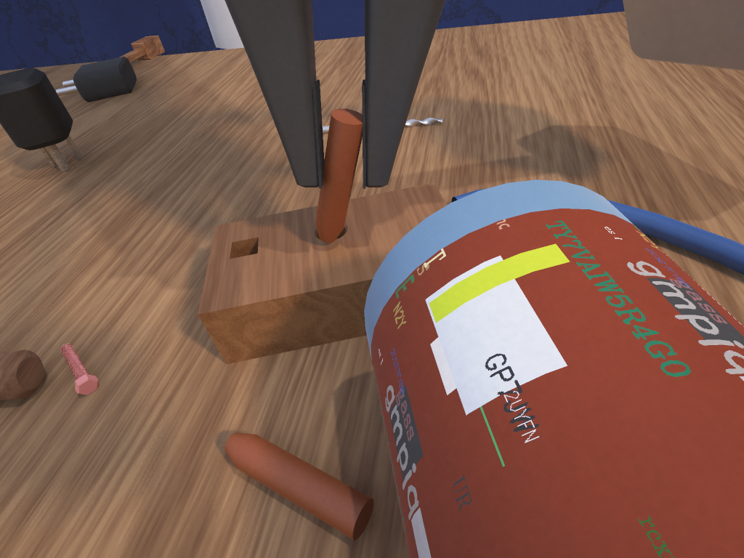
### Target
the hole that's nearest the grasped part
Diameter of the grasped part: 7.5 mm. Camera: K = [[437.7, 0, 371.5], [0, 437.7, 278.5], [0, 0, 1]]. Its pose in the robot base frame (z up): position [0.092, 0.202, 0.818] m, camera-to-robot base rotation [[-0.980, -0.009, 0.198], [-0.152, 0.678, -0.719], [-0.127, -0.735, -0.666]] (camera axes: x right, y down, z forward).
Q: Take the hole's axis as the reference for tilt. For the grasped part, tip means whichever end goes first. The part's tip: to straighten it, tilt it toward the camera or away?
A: Toward, by 5.5°.
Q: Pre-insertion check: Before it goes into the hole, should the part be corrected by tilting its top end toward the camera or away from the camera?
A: Its top end should be tilted 5.5° away from the camera.
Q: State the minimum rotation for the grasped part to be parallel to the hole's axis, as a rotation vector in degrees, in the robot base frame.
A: [-2, 19, 0]
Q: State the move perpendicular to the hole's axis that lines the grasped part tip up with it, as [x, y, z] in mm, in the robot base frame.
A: [0.8, -5.9, 0.0]
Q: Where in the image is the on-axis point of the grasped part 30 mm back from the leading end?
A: (345, 131)
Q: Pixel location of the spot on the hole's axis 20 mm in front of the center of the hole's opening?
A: (315, 165)
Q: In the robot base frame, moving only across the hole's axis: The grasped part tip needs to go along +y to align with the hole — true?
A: No
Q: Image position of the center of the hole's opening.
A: (331, 230)
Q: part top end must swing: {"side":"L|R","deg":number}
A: {"side":"L","deg":18.3}
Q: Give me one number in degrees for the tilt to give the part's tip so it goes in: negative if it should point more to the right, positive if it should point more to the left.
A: -18.3°
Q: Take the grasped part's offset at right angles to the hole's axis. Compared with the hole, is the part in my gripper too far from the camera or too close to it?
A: It's too close to the camera.
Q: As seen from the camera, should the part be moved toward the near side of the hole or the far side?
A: far
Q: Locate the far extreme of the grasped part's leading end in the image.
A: (326, 232)
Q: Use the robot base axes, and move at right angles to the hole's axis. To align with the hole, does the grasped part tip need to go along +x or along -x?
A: +x
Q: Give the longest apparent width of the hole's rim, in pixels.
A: 29 px
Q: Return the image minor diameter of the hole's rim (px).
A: 17 px
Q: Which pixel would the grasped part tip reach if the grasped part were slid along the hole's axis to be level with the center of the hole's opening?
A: (329, 243)
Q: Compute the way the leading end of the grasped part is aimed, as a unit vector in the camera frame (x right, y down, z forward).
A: [-0.20, 0.71, 0.68]
